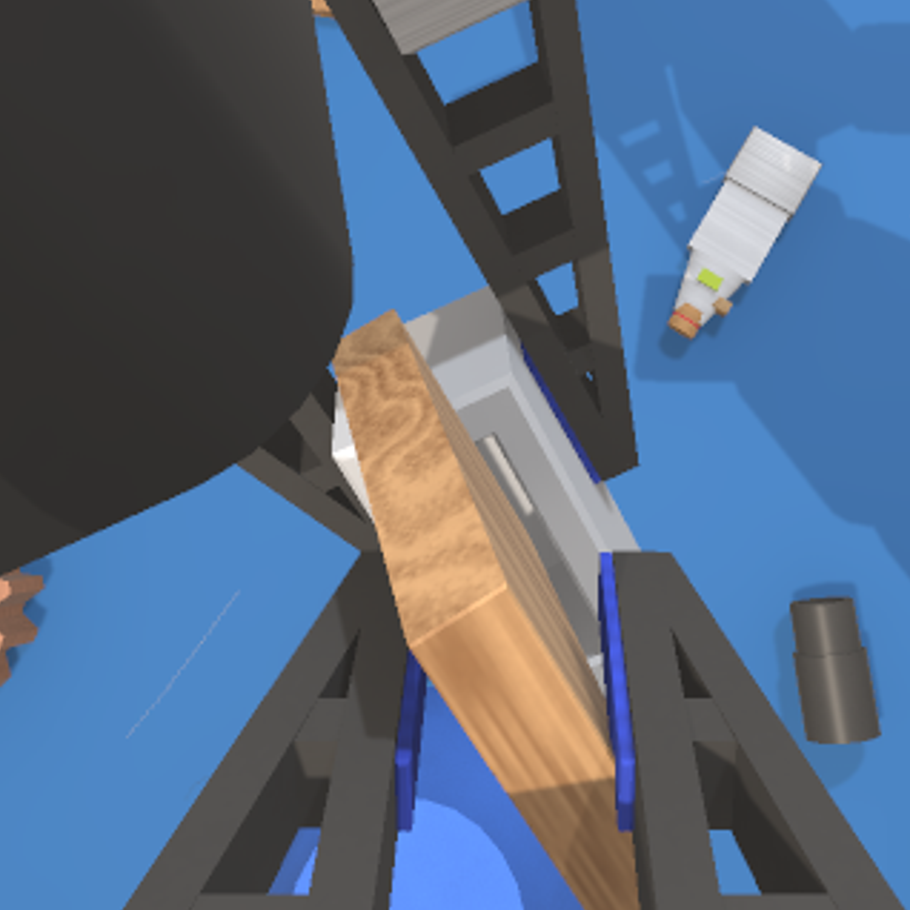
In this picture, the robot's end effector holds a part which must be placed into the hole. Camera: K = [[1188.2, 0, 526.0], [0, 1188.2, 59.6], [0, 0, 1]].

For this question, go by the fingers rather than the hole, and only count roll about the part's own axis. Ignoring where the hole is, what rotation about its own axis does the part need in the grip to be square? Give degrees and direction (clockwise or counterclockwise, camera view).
27° clockwise
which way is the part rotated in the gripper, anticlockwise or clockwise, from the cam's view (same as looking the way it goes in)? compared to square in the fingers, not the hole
anticlockwise
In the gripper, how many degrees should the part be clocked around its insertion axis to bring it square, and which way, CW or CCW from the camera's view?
27° CW
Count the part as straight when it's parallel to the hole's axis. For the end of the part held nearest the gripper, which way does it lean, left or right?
right
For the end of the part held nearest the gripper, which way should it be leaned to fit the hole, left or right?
left
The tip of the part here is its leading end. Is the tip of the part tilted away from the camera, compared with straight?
Yes
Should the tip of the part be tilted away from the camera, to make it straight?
No
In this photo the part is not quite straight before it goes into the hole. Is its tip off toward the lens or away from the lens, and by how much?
Away from the lens, 4°
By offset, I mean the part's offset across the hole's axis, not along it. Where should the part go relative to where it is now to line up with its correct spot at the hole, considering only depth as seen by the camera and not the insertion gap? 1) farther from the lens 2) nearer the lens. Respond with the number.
1
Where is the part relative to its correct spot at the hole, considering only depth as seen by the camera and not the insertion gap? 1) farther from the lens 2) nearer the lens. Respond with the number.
2
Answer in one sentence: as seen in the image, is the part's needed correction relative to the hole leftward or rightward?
Its needed correction is rightward.
